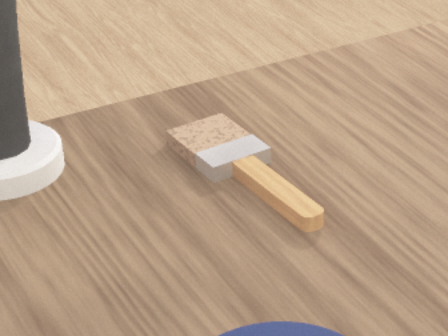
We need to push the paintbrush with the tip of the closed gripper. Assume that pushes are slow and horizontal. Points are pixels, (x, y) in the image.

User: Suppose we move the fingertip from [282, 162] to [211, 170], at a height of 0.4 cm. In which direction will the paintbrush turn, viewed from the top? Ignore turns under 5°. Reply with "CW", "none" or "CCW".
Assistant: CW
